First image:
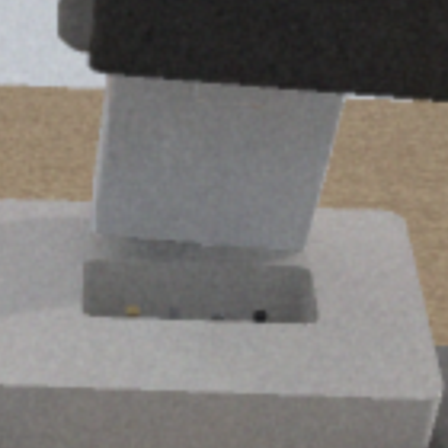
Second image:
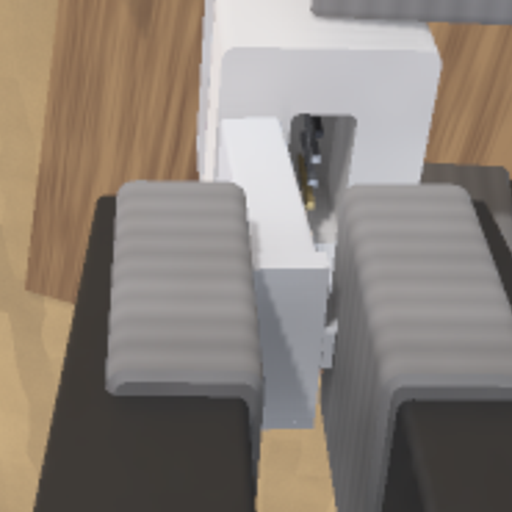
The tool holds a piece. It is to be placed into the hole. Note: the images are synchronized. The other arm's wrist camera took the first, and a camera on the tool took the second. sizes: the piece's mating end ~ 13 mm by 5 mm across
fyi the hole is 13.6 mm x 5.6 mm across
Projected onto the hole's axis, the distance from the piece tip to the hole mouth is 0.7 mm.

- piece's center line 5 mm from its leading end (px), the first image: (210, 152)
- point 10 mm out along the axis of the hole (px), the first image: (213, 141)
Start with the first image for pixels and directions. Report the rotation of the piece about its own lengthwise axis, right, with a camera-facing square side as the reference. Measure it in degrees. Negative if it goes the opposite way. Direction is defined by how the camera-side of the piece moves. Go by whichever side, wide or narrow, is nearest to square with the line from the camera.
9
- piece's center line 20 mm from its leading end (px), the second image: (276, 323)
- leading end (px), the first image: (197, 221)
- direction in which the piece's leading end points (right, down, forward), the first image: [-0.08, 0.70, 0.71]
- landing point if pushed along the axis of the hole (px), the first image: (196, 230)
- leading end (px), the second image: (246, 183)
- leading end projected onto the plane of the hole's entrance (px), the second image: (245, 179)
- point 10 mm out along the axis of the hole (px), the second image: (330, 252)
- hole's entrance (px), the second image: (316, 180)
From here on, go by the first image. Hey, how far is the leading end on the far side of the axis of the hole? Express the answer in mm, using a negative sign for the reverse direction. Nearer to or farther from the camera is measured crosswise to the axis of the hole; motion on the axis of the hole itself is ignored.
6.2
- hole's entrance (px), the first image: (198, 291)
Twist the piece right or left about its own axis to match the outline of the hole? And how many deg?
left, 1 degree
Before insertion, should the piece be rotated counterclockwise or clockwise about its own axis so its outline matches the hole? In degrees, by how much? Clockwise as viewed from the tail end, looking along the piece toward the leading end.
clockwise, 1 degree
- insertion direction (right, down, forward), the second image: [-0.01, -0.61, 0.79]
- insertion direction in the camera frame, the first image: [0.00, 0.73, 0.68]
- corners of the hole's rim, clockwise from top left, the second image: (291, 113), (358, 115), (339, 243), (277, 242)
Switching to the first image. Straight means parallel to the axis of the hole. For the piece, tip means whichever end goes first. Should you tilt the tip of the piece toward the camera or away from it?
toward
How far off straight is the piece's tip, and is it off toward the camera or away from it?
2°, away from the camera
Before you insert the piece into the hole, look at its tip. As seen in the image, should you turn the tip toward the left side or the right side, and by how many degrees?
The right side, 5 degrees
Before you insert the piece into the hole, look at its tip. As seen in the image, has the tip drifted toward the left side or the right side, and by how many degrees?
The left side, 5 degrees
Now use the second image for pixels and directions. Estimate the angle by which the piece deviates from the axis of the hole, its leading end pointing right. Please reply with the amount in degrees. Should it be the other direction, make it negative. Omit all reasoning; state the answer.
-3
